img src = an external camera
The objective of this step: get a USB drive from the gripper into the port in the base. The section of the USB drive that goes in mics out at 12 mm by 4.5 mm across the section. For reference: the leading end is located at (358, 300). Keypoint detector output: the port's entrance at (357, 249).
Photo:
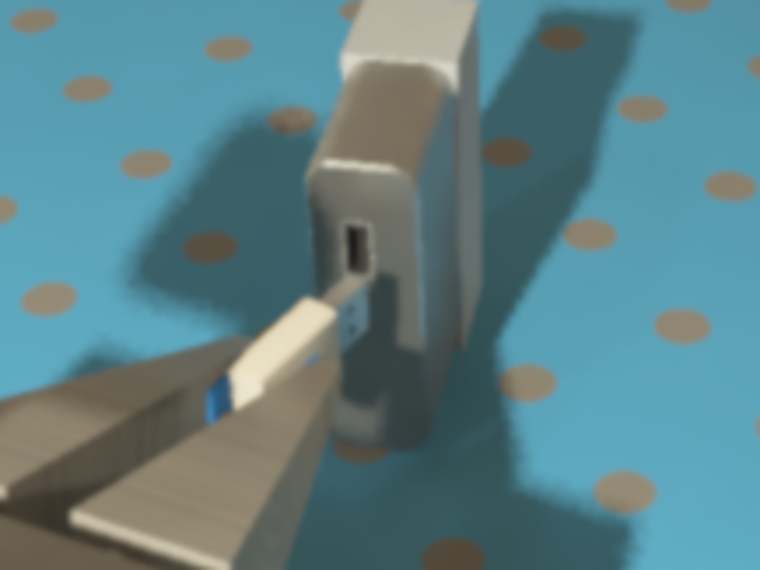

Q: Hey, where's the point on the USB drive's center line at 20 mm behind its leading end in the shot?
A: (299, 355)

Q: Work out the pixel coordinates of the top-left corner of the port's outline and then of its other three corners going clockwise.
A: (344, 223), (367, 226), (370, 275), (347, 273)

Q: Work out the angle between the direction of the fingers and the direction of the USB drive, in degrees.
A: 15°

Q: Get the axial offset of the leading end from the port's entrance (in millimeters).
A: 15 mm

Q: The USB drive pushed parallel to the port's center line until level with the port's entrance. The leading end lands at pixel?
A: (374, 257)

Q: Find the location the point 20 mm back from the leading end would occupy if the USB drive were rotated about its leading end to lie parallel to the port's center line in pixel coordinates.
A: (336, 363)

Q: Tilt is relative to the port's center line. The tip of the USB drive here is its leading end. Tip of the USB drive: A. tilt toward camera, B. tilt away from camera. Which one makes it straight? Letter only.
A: B

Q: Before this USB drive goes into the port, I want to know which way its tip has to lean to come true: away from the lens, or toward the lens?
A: Away from the lens

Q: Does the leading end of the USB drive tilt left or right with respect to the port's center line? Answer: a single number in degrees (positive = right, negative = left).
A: 21

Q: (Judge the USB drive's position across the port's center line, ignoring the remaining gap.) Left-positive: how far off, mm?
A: -4 mm

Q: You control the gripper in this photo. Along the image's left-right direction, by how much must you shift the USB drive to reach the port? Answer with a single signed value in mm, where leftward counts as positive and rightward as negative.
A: +4 mm

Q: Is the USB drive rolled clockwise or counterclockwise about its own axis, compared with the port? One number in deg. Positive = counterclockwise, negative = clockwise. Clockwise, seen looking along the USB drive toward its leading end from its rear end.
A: -1

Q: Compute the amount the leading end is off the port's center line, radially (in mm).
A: 4 mm
